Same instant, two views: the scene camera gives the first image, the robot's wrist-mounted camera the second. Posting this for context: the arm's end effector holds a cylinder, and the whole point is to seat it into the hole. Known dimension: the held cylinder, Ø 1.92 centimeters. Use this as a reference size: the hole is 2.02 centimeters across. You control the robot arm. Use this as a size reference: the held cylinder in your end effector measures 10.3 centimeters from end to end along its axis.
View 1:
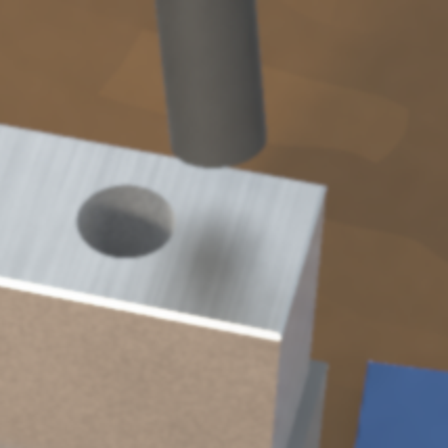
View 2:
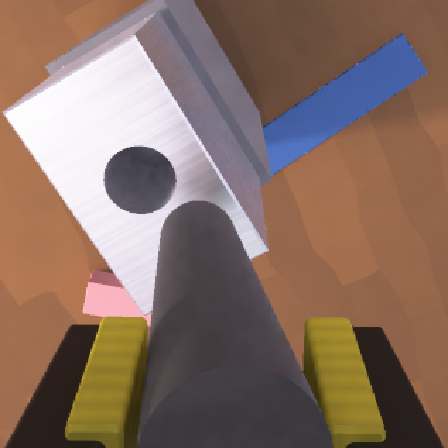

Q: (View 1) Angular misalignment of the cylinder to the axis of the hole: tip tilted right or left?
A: right
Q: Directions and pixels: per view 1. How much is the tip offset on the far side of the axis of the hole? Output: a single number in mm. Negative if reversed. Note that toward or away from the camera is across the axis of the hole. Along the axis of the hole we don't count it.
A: 6.2
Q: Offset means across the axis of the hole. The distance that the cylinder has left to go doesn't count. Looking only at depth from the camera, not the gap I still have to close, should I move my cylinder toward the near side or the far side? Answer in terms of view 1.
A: Toward the near side.
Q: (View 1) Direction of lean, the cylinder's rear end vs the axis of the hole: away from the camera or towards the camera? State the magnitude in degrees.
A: 13° away
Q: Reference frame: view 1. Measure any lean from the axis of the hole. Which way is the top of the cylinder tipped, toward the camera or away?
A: away
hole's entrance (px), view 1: (126, 221)
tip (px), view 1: (218, 141)
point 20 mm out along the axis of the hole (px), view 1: (126, 153)
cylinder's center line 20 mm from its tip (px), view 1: (210, 54)
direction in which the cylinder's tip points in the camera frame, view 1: [0.13, 0.74, 0.66]
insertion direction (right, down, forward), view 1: [0.03, 0.58, 0.82]
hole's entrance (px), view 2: (139, 180)
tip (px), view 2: (198, 238)
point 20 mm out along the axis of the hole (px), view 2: (129, 209)
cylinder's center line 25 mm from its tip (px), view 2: (202, 262)
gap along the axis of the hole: 17.5 mm
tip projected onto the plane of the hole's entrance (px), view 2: (200, 210)
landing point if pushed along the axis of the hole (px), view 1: (215, 201)
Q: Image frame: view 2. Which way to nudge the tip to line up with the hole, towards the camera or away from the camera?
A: towards
